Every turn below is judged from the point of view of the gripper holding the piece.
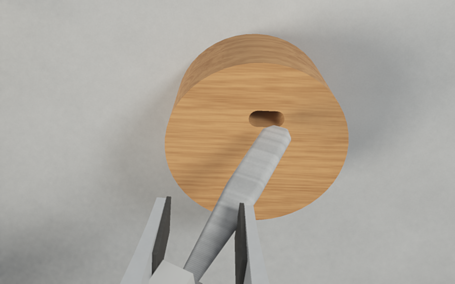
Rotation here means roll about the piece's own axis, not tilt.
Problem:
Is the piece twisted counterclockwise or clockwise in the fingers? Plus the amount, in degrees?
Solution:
9° counterclockwise

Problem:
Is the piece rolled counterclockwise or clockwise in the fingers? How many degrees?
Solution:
9° counterclockwise
